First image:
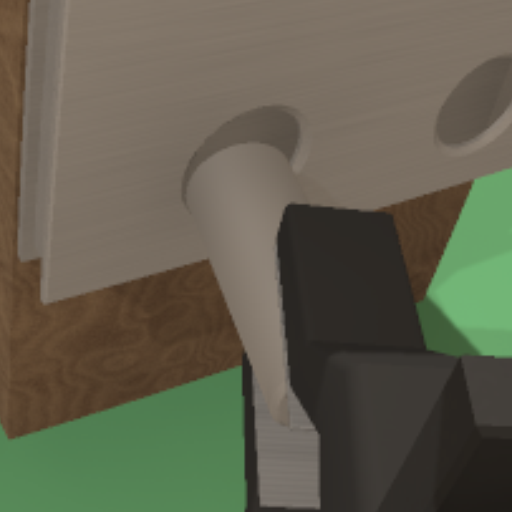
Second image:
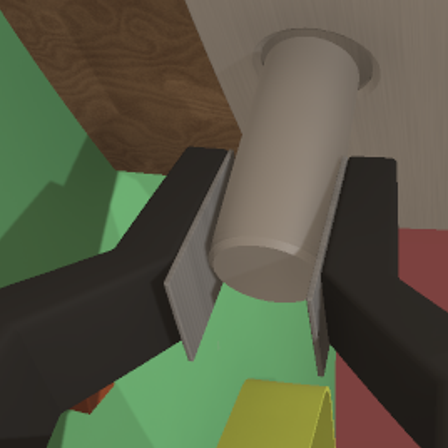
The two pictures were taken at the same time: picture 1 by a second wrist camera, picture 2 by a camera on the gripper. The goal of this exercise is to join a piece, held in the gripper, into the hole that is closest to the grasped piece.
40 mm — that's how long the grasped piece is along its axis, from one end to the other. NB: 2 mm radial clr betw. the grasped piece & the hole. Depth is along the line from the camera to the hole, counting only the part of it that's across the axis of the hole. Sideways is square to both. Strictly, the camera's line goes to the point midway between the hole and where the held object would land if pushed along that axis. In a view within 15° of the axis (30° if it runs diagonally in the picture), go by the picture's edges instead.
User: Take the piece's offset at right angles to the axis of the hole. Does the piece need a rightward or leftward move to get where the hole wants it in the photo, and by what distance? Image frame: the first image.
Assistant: Rightward, 2.8 mm
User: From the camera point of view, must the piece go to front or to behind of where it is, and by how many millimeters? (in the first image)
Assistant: To behind, 2.4 mm
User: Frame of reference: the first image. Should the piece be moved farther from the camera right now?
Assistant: Yes
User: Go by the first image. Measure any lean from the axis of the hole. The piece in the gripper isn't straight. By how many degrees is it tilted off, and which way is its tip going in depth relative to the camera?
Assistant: 7°, tip away from the camera
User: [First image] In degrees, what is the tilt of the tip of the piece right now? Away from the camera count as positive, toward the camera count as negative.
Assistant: +7°
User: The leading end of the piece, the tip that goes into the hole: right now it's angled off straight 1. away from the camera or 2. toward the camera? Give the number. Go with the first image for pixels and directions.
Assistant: 1
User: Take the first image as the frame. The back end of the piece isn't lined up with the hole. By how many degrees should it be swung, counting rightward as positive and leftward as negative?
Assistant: +9°
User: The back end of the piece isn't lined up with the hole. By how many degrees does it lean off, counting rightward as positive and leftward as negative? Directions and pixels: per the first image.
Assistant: -9°
